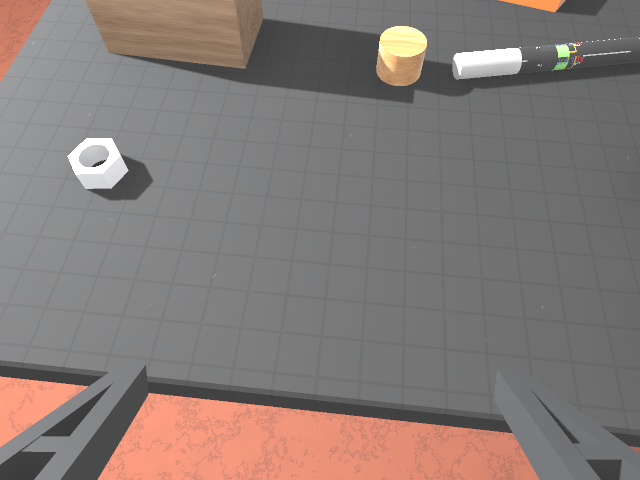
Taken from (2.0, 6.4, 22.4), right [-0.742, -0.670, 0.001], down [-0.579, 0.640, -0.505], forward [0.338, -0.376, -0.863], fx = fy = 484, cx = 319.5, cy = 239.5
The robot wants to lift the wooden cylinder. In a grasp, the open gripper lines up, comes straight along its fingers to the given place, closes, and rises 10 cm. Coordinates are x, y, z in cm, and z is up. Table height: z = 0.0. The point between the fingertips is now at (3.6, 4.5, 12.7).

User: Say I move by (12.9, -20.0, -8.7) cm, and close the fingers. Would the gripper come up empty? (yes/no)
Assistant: yes

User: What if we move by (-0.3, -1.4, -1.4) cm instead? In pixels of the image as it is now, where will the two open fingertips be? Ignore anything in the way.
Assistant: (220, 359) and (518, 363)

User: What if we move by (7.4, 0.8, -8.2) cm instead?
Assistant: (77, 321) and (254, 323)
